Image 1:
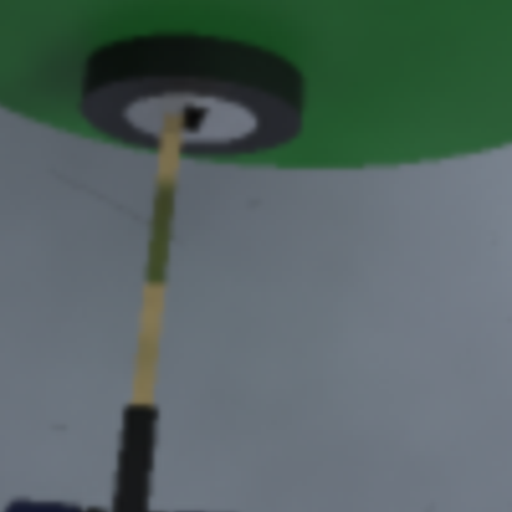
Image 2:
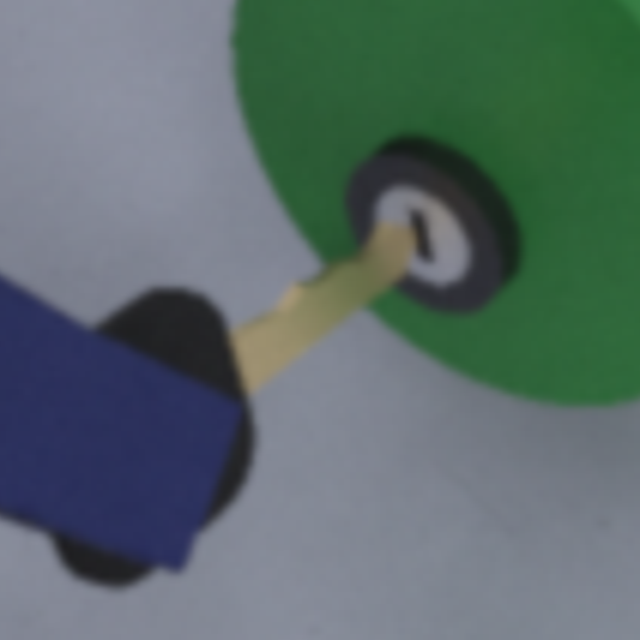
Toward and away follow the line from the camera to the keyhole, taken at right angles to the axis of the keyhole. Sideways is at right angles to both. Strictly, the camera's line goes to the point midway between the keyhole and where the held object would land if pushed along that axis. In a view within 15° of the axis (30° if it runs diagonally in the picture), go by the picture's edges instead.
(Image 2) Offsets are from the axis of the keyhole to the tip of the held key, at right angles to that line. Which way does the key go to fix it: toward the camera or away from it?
Toward the camera, 1.3 mm.

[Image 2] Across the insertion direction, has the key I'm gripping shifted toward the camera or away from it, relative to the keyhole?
It has shifted away from the camera.

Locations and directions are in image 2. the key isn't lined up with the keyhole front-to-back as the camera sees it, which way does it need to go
forward, toward the camera

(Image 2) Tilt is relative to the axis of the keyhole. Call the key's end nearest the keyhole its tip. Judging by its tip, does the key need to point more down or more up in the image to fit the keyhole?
up

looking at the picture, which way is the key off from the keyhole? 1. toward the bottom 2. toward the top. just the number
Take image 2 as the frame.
2
